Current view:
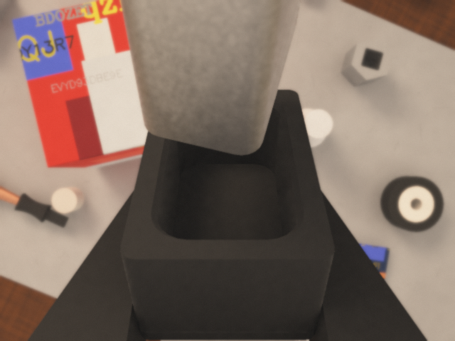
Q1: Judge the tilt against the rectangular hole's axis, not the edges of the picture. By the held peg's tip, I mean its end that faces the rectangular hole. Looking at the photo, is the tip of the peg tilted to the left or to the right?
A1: To the left.
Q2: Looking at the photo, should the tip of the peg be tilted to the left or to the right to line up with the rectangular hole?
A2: To the right.
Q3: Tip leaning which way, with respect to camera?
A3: Away from the camera.
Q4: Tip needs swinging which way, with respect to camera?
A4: Toward the camera.
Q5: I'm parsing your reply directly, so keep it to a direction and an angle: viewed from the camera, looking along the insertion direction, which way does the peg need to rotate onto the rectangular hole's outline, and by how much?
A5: counterclockwise 15°
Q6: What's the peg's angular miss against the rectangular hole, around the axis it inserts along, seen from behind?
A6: 15 degrees clockwise
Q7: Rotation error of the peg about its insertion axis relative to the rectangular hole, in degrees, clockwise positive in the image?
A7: +15
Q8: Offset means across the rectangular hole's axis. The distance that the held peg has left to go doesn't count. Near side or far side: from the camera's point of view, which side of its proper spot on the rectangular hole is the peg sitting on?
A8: Far side
